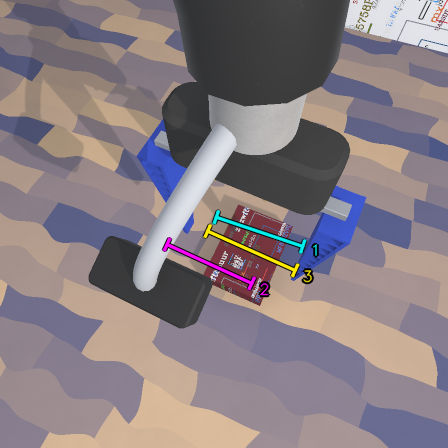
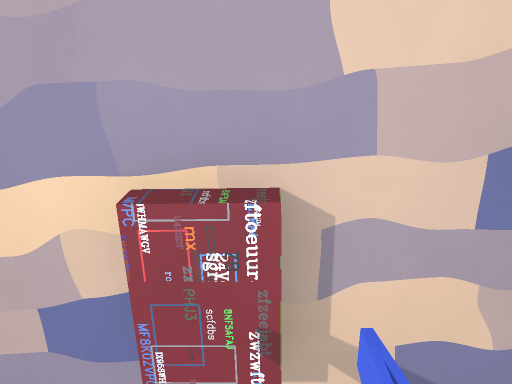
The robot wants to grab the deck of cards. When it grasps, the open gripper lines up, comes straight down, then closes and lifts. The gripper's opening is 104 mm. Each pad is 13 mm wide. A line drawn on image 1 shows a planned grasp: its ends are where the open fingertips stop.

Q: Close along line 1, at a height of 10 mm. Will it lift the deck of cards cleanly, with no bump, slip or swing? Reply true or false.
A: true
